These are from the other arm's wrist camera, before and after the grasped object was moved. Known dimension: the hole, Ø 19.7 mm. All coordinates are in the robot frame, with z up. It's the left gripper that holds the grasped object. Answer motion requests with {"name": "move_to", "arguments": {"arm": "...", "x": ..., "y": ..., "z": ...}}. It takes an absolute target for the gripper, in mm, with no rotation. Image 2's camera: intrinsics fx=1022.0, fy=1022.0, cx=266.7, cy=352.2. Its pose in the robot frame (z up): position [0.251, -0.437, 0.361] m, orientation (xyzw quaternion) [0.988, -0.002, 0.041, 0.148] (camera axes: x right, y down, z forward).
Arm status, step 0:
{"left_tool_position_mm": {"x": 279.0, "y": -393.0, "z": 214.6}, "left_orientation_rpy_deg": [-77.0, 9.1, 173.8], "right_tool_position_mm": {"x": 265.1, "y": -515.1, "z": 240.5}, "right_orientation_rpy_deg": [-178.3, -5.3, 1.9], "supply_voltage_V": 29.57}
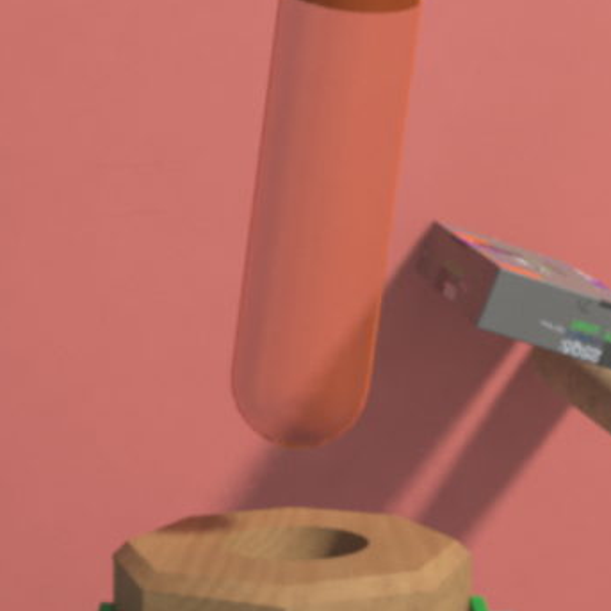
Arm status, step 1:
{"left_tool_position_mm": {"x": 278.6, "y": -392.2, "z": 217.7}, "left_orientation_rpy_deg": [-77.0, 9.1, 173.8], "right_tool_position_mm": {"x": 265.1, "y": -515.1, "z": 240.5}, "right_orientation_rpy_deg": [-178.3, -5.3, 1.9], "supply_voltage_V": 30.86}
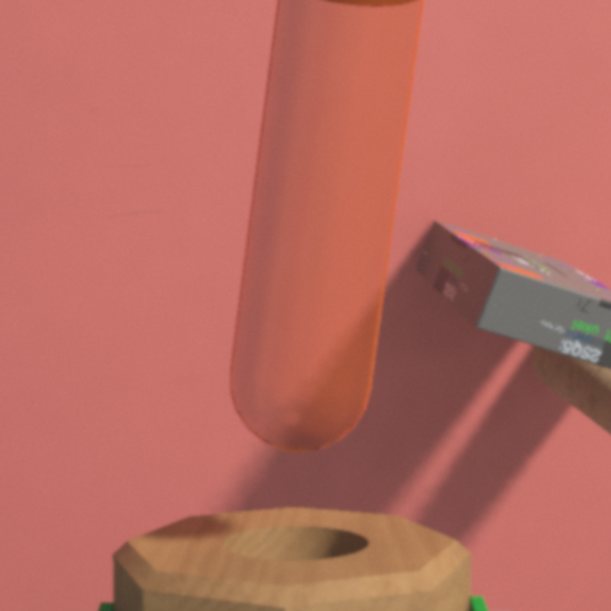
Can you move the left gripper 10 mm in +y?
{"name": "move_to", "arguments": {"arm": "left", "x": 278.6, "y": -382.2, "z": 217.7}}
